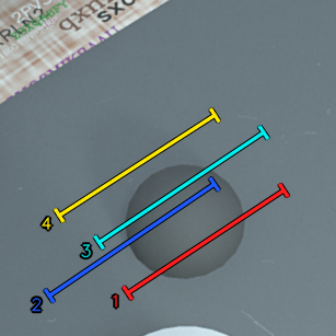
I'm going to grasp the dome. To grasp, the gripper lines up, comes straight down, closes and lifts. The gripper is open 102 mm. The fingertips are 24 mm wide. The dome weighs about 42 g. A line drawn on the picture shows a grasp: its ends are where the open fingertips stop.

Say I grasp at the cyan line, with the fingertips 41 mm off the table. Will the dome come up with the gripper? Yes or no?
No
